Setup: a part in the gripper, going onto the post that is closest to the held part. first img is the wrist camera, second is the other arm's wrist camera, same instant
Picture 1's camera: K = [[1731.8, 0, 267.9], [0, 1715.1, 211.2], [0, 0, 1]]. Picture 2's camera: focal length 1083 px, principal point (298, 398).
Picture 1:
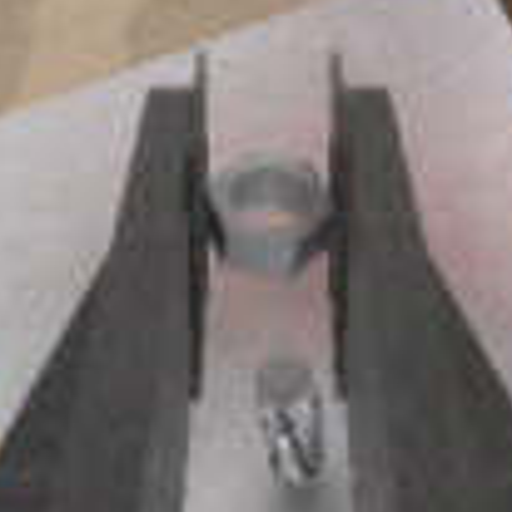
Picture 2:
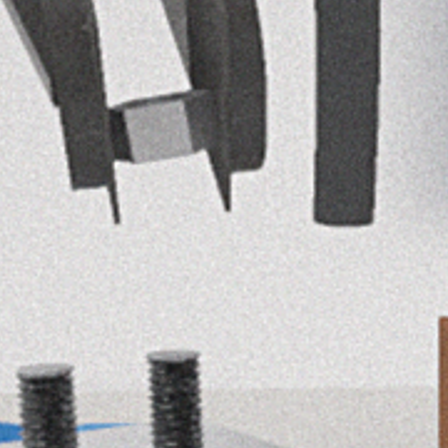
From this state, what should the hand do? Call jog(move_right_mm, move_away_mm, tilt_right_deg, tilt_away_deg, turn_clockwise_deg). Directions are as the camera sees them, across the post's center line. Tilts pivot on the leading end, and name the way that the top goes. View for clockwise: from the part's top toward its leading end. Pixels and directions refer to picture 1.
jog(-0.5, -3.9, -11, -8, 0)
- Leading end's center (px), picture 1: (265, 235)
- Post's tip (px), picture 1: (284, 380)
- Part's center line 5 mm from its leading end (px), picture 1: (270, 197)
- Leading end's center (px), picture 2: (167, 152)
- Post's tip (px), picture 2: (173, 352)
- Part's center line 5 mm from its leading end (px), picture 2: (157, 101)
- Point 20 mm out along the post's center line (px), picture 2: (163, 158)
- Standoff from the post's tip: 20.5 mm
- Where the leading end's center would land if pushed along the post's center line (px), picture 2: (177, 358)
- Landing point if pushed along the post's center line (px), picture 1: (283, 343)
